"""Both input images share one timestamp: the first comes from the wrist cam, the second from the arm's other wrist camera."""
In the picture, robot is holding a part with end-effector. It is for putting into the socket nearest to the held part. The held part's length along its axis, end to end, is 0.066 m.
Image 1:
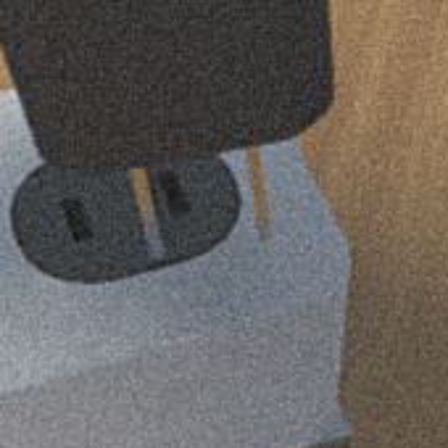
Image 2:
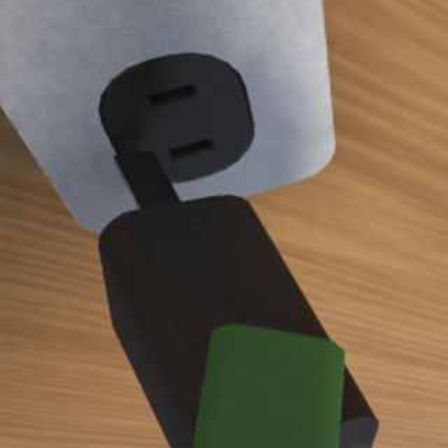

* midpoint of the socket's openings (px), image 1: (125, 205)
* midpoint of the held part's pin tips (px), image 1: (211, 233)
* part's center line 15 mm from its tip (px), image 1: (189, 123)
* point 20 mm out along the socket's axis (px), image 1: (104, 60)
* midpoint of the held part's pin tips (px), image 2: (135, 184)
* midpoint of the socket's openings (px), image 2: (182, 124)
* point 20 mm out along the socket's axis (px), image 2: (224, 220)
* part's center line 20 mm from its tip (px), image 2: (181, 270)
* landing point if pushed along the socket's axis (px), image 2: (131, 172)
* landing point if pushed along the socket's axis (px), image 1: (211, 248)
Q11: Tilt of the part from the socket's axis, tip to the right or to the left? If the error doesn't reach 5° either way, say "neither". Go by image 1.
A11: right
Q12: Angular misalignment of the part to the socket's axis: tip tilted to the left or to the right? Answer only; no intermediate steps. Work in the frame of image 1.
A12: right
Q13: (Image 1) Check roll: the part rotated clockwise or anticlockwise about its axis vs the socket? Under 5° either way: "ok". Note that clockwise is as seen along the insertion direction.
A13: clockwise
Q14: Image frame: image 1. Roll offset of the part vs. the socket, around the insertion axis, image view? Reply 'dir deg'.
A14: cw 14
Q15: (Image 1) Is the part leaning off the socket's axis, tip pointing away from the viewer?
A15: no
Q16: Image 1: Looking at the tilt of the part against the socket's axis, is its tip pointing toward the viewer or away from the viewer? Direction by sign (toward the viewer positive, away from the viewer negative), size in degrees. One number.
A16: 3
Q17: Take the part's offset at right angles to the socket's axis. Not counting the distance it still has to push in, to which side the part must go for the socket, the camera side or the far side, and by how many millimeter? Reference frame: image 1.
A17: To the far side, 8.7 mm.
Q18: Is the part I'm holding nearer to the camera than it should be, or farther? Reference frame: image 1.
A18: It's nearer than it should be.
